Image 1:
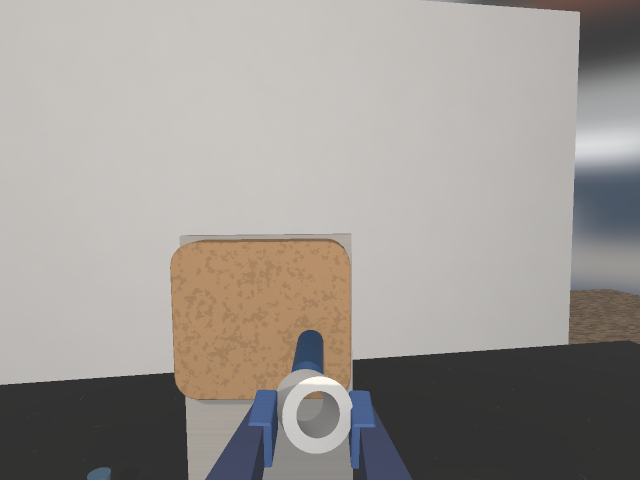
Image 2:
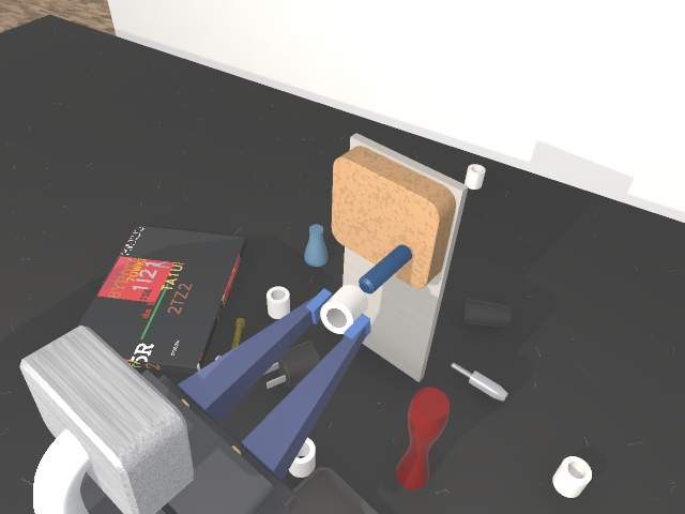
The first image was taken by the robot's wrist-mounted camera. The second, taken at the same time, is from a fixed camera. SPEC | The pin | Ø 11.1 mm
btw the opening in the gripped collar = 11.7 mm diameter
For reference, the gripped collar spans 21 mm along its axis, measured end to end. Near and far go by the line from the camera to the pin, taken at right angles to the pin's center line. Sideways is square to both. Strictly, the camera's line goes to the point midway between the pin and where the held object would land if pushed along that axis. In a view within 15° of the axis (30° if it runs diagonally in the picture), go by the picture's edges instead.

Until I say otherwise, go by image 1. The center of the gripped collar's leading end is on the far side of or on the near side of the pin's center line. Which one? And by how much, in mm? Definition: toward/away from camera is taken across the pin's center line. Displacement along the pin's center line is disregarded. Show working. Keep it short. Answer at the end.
Image 1: leading end at (304, 401), pin at (306, 379)
Image 2: leading end at (352, 300), pin at (364, 287)
Let g be the gap along the axis, d the offset away from image 1's camera, and s the offset to the right in image 1
s ≈ 0.1 mm
In image 1 it looks 6.3 mm out along the axis: 0.39 g + 0.92 d = 6.3
In image 2 it looks 9.6 mm out along the axis: 0.83 g + 0.52 d - 0.21 s = 9.6
Solving: g = 9.9 mm, d = 2.6 mm
So: 2.6 mm to the far side
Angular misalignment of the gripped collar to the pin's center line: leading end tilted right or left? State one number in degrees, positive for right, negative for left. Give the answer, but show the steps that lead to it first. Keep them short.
Leading end at (304, 401)
20 mm back along its center line: (317, 414)
If it were straight, that would be at (301, 436)
The difference has a component of 14.5 px right
At about 3.8 px/mm, that's 14.5 / 3.8 = 3.8 mm
Its rear end leans asin(3.8 / 20) = 11° that way, so its leading end points left
So: -11
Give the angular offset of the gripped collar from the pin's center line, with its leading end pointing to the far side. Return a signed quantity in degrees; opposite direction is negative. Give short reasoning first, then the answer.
Leading end at (304, 401)
20 mm back along its center line: (317, 414)
If it were straight, that would be at (301, 436)
The difference has a component of 21.3 px to the near side
At about 3.65 px/mm, that's 21.3 / 3.65 = 5.8 mm
Its rear end leans asin(5.8 / 20) = 17° that way, so its leading end points to the far side
So: 17
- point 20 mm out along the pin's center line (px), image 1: (303, 408)
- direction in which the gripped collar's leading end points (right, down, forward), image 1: [-0.21, 0.20, 0.96]
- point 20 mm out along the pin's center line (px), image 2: (341, 307)
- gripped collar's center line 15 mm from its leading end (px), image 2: (341, 313)
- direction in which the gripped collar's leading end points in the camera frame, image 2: [0.43, -0.39, 0.82]
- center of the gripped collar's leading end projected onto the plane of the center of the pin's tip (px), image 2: (363, 290)
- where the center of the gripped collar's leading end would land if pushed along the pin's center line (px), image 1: (306, 387)
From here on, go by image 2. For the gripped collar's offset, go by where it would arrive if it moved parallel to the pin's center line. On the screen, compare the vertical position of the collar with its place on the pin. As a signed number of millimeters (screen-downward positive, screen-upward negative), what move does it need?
-1.1 mm
